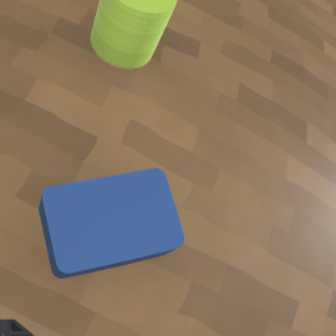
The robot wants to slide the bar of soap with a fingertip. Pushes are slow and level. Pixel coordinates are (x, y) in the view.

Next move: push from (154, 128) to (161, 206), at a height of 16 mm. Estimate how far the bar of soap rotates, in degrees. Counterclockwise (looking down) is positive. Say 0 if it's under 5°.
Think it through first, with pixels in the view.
In the view, it goes mostly down.
The center of mass is at (110, 223).
The push's line passes right of the center of mass.
Pushing down, right of the center of mass, turns it clockwise.
Answer: -31
